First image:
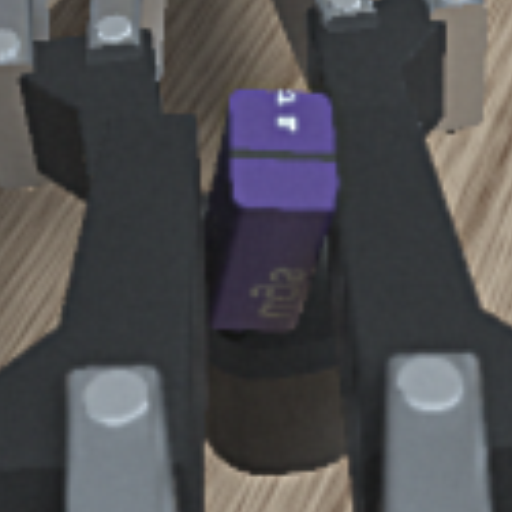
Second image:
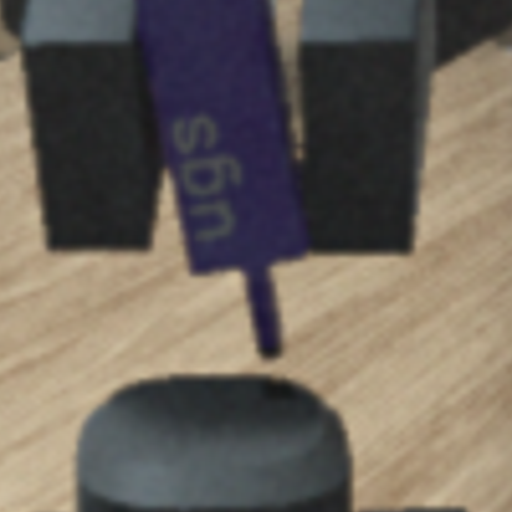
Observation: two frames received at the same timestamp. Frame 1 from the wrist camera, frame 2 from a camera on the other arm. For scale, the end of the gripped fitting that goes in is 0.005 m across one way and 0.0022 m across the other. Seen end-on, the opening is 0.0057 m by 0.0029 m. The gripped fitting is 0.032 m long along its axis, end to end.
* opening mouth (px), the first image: (232, 315)
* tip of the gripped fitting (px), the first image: (237, 313)
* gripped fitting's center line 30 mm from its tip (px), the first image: (280, 158)
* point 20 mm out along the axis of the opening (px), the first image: (224, 221)
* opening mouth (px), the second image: (279, 389)
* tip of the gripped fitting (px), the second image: (272, 352)
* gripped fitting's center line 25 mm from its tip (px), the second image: (214, 49)
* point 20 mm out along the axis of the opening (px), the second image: (275, 145)
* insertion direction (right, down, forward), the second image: [0.03, 0.97, 0.23]
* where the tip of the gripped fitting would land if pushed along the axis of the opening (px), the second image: (273, 384)
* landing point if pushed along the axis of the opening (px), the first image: (238, 325)
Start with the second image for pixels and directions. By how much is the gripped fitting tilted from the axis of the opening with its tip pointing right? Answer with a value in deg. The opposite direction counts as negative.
+9.5
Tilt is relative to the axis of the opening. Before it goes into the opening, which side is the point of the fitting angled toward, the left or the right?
It's angled toward the right.
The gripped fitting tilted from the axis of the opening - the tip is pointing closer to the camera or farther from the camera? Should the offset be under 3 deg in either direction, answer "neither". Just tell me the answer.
neither
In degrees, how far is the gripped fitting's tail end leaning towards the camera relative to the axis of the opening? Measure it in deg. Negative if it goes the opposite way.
0.0
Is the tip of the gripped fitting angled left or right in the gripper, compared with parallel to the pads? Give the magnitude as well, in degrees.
right, 9.5 deg
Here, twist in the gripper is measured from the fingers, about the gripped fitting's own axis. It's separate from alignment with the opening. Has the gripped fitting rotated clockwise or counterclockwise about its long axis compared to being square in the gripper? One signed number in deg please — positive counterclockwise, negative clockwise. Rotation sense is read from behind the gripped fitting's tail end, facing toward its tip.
0.0
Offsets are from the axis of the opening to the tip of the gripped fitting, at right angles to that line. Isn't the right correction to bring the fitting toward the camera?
Yes
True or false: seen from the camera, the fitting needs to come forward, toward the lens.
True
